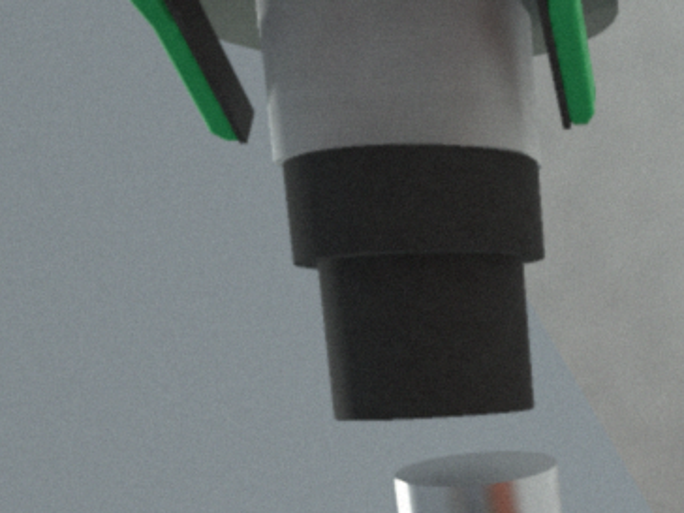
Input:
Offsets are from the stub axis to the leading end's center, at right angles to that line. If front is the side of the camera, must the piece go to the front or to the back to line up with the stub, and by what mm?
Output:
To the front, 5 mm.

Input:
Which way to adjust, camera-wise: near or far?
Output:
Near.

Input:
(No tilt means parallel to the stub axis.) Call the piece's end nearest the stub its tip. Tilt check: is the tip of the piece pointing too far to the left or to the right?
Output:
left

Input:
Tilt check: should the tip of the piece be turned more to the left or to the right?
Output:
right

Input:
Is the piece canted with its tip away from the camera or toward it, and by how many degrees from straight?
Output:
Tip toward the camera, 7°

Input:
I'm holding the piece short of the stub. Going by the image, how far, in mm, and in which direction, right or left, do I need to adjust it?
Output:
5 mm, right
